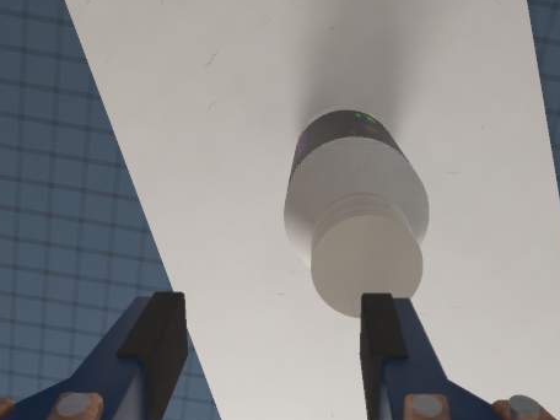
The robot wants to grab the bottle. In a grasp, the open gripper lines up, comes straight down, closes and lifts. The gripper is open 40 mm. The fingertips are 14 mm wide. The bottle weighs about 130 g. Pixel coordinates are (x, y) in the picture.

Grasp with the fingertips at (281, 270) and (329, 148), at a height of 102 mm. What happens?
It slips out as the fingers close.
